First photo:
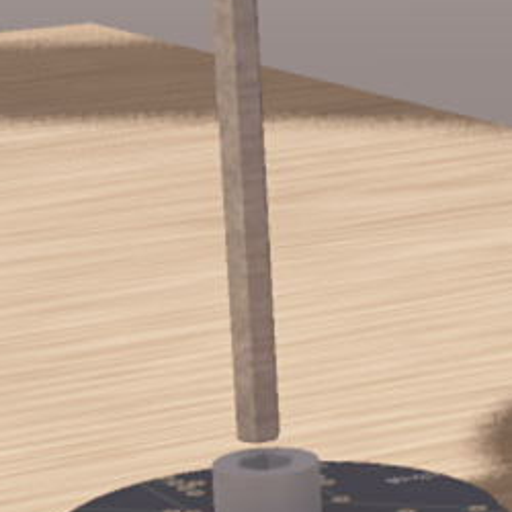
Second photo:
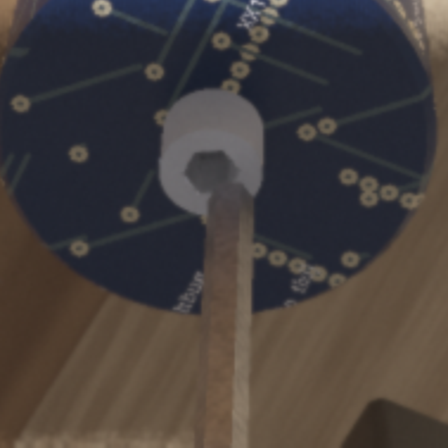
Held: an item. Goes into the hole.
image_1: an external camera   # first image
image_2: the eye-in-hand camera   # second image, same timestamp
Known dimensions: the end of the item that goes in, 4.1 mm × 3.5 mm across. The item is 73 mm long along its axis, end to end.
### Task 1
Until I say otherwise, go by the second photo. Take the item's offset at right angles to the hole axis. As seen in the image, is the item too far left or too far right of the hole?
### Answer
Too far right
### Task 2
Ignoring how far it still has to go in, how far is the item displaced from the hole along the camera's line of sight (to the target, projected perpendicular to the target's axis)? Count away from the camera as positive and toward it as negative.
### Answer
+1.3 mm
